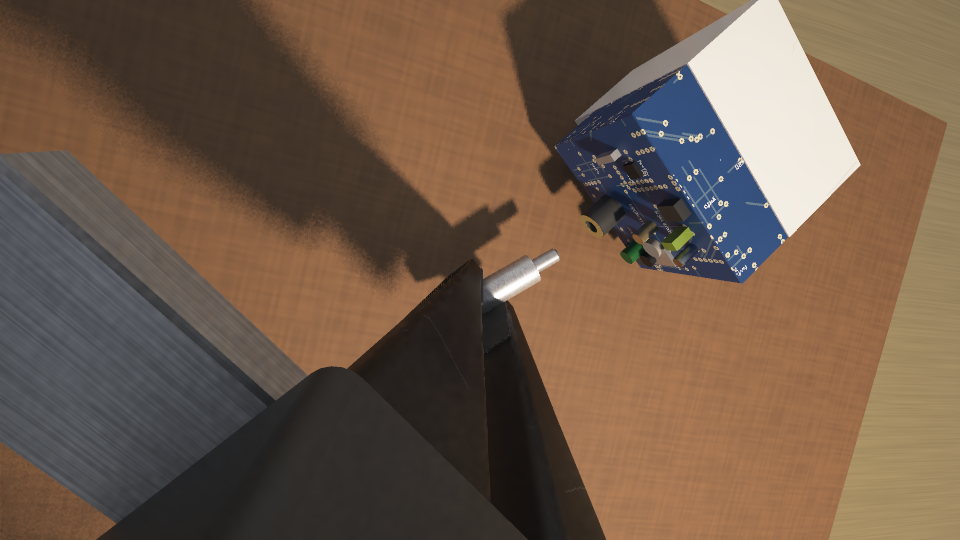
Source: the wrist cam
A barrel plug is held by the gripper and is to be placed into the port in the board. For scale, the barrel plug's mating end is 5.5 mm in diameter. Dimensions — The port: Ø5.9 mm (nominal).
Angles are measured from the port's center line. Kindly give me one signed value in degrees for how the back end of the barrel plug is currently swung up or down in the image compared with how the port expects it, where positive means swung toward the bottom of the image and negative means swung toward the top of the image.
-12.3°
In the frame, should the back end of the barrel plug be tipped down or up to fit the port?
down
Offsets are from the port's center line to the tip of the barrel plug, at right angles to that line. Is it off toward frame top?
Yes
